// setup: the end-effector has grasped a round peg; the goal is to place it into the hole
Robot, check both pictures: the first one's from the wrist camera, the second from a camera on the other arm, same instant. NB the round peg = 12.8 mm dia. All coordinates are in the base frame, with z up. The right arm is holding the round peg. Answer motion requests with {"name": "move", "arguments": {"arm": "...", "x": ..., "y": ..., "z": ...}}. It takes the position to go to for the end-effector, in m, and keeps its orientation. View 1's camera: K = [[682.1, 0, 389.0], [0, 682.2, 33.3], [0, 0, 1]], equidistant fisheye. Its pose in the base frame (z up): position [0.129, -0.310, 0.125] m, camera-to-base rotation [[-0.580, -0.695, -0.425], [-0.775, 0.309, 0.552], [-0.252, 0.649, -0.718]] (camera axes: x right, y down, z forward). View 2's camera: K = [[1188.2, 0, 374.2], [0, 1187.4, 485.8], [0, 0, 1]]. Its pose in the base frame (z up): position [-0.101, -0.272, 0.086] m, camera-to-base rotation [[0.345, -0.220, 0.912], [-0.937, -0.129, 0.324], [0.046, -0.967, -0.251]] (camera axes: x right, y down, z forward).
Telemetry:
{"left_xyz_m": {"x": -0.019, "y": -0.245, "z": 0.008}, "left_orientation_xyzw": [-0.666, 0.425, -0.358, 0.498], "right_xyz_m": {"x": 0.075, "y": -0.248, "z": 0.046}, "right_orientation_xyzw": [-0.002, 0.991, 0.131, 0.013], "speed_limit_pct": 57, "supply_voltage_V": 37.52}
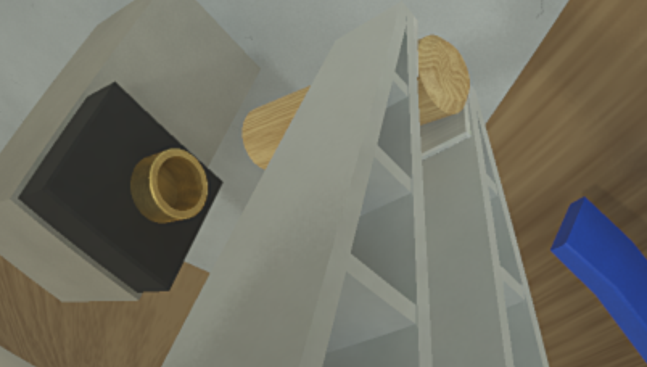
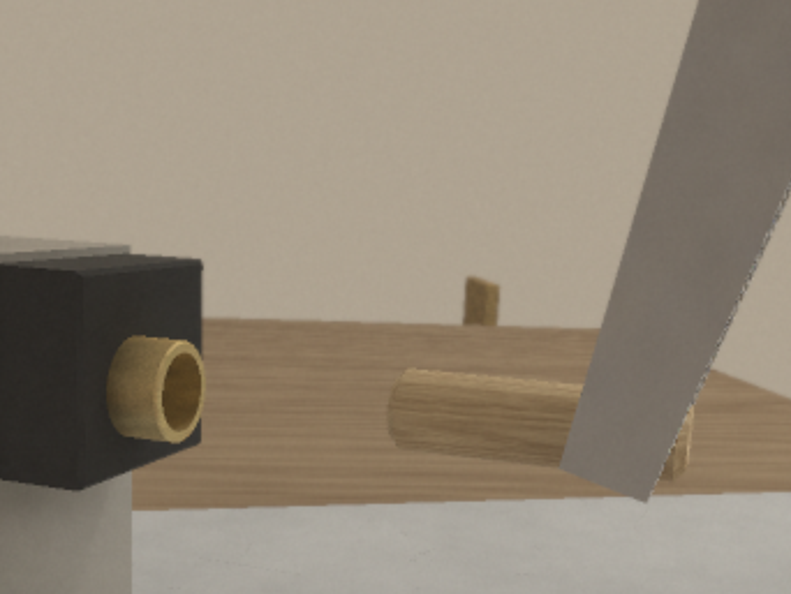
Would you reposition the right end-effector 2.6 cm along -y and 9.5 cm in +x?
{"name": "move", "arguments": {"arm": "right", "x": 0.170, "y": -0.274, "z": 0.046}}

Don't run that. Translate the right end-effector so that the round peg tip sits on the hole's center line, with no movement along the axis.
{"name": "move", "arguments": {"arm": "right", "x": 0.070, "y": -0.248, "z": 0.046}}
